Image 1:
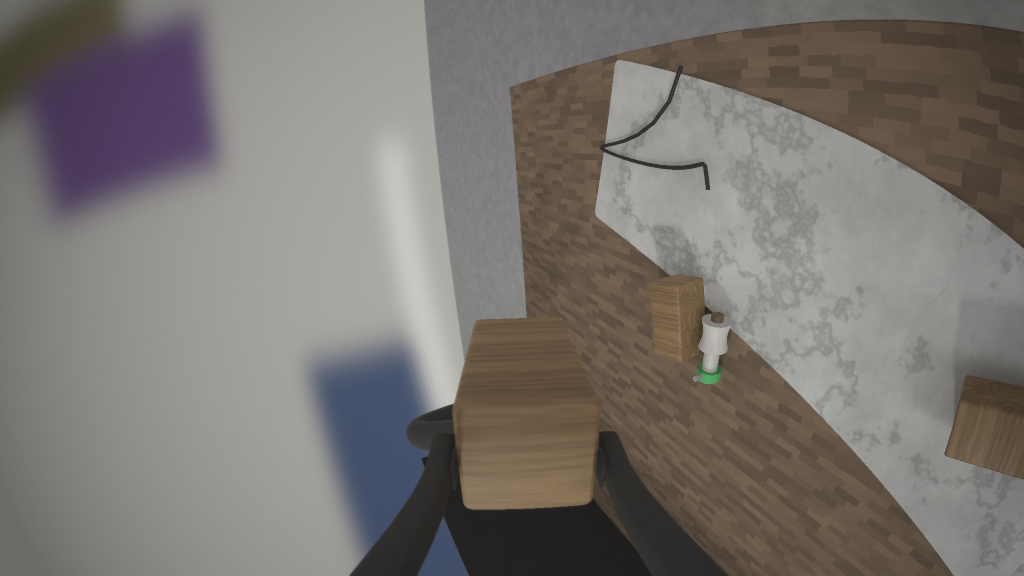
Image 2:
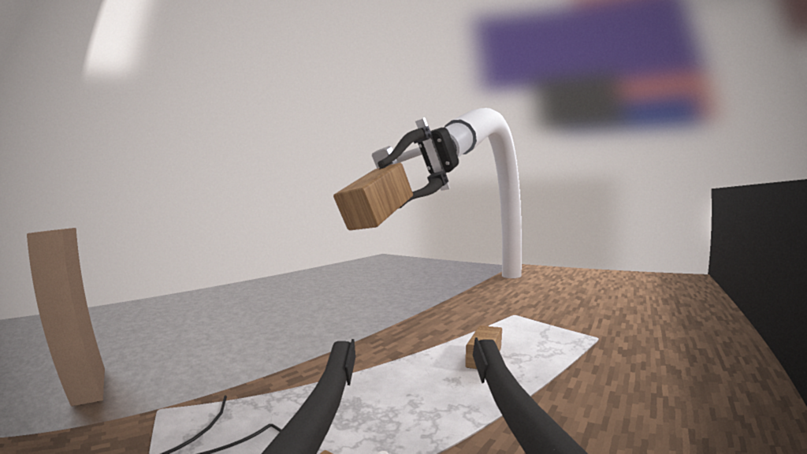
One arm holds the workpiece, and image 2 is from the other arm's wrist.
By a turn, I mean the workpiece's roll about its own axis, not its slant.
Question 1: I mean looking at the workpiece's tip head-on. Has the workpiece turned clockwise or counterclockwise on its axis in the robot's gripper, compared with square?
Clockwise
